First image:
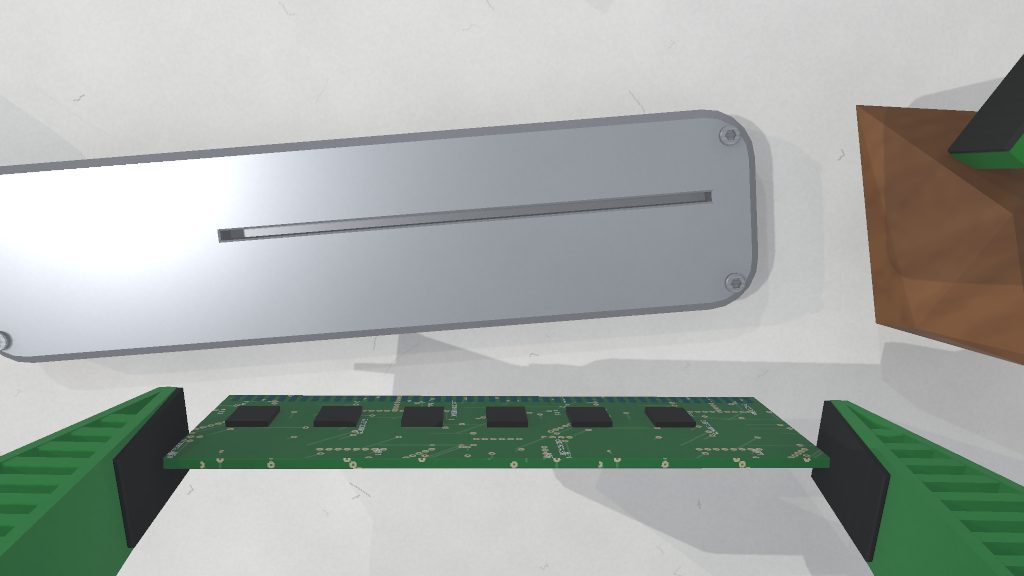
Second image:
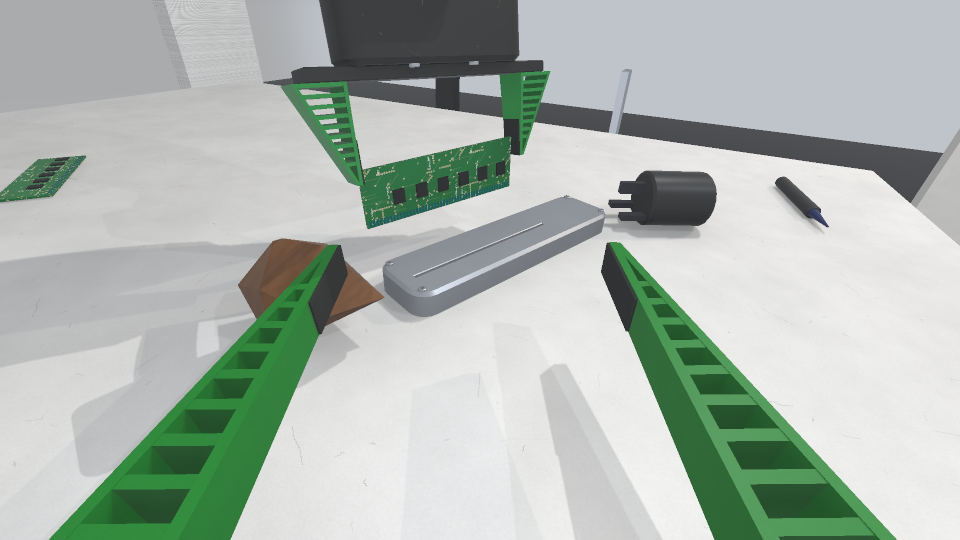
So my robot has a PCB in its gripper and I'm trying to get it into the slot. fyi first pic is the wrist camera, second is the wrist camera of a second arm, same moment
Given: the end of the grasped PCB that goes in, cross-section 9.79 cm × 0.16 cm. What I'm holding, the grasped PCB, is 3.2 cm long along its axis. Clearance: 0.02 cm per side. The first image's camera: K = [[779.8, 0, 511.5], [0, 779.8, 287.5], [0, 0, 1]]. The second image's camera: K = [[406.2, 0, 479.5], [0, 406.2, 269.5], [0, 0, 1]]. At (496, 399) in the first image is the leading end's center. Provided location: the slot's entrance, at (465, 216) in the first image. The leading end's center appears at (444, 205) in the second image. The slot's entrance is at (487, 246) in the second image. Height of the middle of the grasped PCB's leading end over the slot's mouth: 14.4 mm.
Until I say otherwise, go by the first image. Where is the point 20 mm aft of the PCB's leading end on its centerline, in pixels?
(501, 435)
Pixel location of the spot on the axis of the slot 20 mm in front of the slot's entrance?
(459, 223)
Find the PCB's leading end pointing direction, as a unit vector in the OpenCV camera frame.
[-0.06, -0.15, 0.99]
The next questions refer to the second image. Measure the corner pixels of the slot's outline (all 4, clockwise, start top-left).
(417, 274), (539, 223), (542, 224), (419, 275)
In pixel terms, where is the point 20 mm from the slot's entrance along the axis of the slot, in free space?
(488, 214)
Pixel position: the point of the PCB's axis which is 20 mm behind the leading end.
(443, 173)
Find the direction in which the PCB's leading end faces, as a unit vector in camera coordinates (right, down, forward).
[0.00, 0.82, 0.57]
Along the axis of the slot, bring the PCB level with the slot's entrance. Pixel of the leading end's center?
(445, 227)
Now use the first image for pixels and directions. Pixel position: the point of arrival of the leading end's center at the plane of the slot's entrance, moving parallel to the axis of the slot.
(497, 379)
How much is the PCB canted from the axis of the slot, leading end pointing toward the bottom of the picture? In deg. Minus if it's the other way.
0.0
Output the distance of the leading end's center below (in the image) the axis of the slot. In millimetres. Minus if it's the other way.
33
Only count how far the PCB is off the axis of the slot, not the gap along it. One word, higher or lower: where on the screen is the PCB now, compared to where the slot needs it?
lower
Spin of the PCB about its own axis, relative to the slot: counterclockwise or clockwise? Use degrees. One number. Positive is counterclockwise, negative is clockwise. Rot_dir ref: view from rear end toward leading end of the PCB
-5.8
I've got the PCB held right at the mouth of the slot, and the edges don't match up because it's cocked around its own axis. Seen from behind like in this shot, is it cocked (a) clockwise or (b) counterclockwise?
a
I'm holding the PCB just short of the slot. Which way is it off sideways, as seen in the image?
Right.
